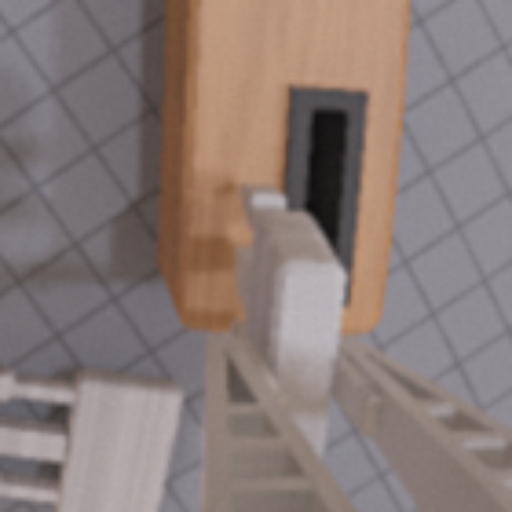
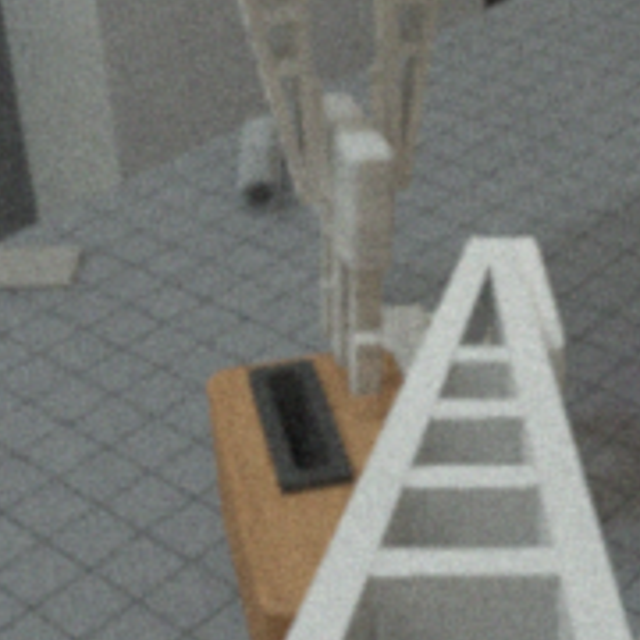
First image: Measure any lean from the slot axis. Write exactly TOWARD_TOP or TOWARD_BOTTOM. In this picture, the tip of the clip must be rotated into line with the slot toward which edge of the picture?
TOWARD_BOTTOM
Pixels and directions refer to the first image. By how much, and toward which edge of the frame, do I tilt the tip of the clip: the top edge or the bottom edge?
4.5° toward the bottom edge
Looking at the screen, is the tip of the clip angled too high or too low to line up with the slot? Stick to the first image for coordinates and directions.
Too high
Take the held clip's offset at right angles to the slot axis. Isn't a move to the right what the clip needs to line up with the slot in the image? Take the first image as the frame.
Yes
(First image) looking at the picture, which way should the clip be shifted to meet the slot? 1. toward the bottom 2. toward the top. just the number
2
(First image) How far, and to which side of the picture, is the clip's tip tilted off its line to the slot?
4.1° to the right
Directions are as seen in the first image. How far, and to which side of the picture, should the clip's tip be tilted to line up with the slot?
4.1° to the left
